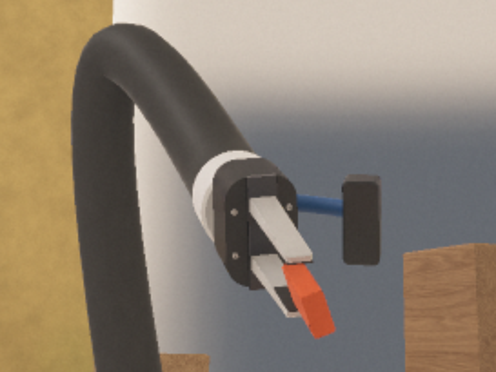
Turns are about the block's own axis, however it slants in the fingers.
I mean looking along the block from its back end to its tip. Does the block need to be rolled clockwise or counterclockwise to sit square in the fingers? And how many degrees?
counterclockwise, 17°
